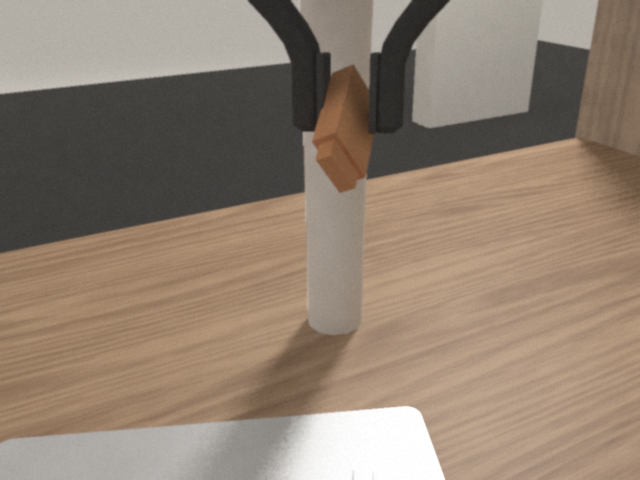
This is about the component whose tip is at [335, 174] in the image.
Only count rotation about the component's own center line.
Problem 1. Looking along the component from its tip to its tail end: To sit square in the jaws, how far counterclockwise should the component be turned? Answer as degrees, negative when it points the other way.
-26
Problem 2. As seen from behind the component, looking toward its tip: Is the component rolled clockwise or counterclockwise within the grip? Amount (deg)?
Clockwise, 26°
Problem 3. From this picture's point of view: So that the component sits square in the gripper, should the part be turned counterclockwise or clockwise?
Clockwise
